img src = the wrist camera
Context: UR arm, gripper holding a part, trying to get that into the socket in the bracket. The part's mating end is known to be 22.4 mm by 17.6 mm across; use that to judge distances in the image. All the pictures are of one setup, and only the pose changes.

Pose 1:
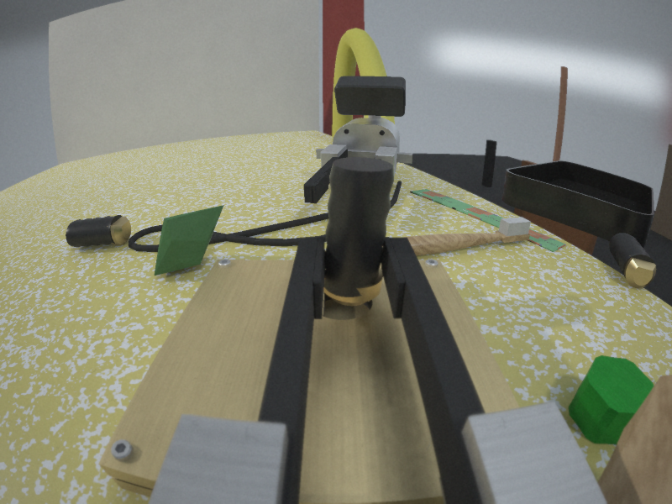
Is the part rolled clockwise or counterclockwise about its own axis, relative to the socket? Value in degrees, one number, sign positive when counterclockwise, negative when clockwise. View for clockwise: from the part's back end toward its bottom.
-26
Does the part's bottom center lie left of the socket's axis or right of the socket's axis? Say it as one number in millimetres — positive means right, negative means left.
2.9
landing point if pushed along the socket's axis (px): (349, 297)
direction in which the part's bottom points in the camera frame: [-0.07, 0.89, 0.45]

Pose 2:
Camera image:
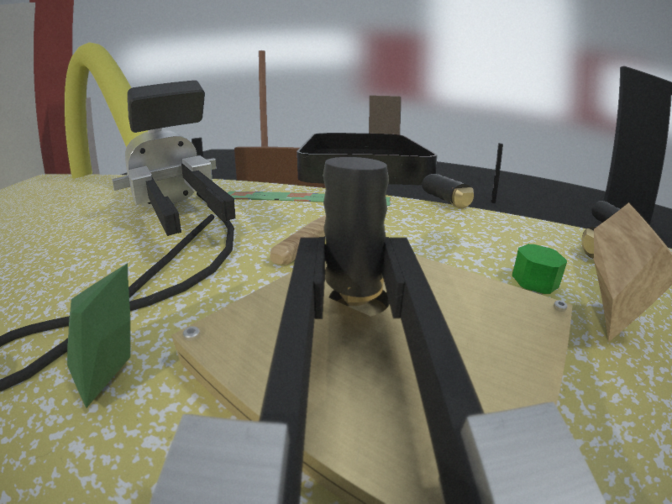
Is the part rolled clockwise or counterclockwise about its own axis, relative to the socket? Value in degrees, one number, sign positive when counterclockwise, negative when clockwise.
-28
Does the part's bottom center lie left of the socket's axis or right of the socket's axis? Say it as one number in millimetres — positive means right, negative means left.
-2.7
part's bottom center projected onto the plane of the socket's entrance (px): (352, 295)
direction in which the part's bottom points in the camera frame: [0.00, 0.90, 0.43]

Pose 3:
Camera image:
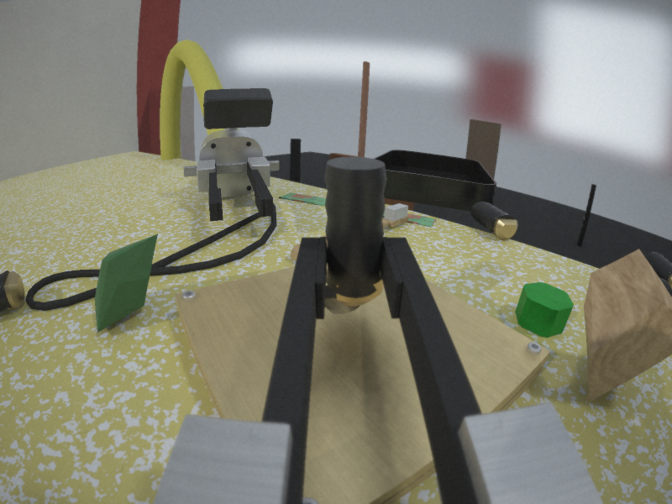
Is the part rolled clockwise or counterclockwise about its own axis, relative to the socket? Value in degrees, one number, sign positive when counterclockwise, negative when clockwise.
-31
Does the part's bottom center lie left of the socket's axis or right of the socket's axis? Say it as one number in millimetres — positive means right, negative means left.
7.1
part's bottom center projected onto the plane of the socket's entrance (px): (351, 312)
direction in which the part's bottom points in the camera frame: [0.00, 0.90, 0.43]

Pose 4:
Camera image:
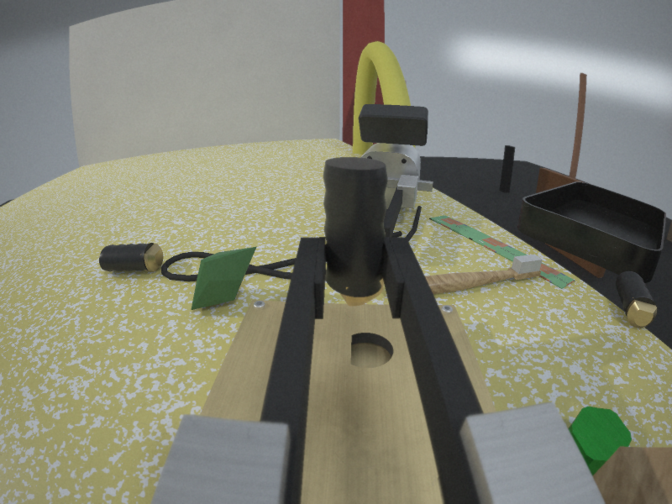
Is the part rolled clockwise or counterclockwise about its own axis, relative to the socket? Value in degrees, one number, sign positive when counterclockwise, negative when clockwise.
23
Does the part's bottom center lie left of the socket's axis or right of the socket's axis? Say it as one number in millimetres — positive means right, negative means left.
-6.6
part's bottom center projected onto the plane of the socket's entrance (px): (350, 351)
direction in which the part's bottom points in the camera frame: [0.01, 0.90, 0.43]

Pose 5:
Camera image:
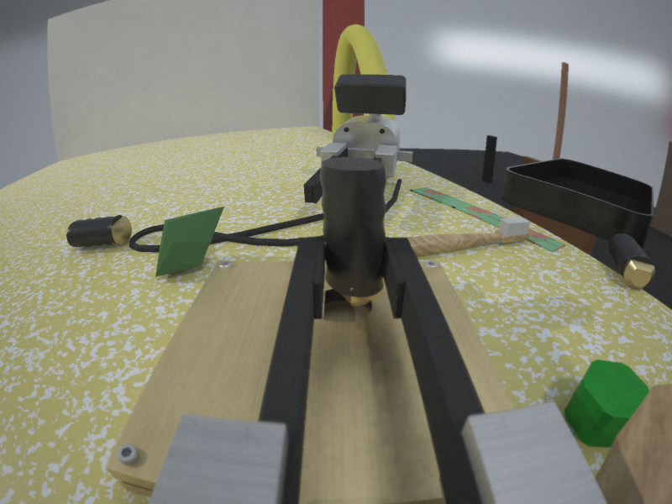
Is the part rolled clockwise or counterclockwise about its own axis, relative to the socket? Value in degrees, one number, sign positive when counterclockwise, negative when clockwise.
27
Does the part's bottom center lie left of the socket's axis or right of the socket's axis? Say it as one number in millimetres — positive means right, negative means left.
4.5
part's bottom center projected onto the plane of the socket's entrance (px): (353, 301)
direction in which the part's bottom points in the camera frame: [0.03, 0.90, 0.44]

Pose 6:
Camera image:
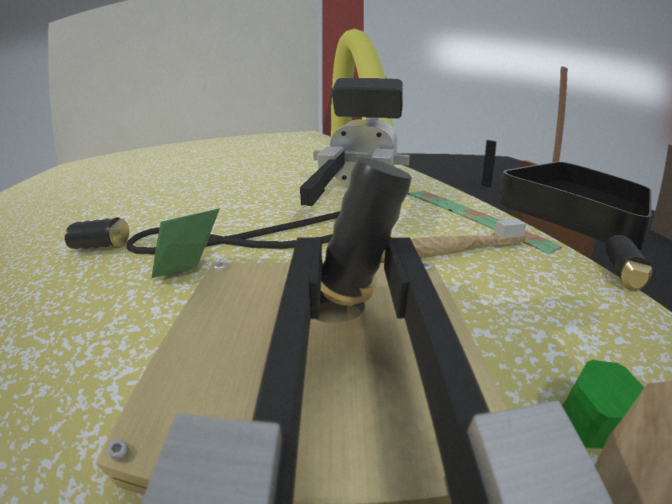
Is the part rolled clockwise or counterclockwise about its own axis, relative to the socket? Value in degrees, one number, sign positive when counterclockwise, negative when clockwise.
-12
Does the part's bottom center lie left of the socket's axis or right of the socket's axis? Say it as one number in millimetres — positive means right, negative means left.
2.0
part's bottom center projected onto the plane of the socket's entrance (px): (339, 303)
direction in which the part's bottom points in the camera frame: [-0.29, 0.87, 0.40]

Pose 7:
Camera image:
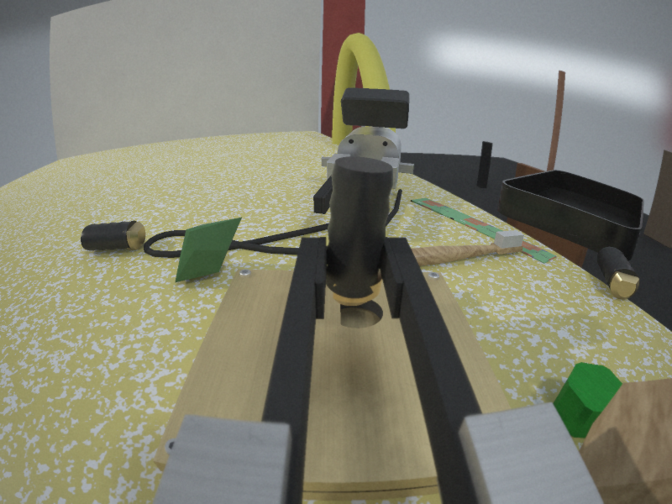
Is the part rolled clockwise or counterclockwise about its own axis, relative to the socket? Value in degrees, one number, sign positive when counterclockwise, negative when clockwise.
-1
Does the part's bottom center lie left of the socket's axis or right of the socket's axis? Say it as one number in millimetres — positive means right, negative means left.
-3.1
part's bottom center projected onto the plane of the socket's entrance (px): (347, 324)
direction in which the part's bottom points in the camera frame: [-0.08, 0.89, 0.45]

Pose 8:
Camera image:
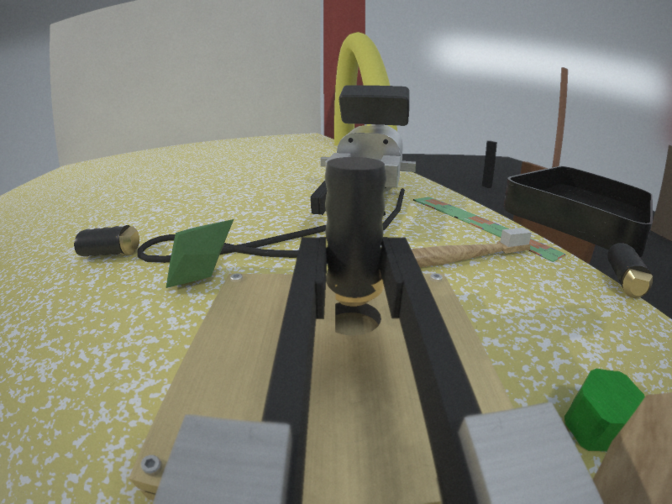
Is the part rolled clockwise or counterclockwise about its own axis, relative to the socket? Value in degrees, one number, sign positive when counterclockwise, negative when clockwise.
0
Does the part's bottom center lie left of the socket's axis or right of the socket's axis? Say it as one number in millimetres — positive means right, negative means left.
0.0
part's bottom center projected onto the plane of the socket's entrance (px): (351, 317)
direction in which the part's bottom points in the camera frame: [0.00, 0.90, 0.43]
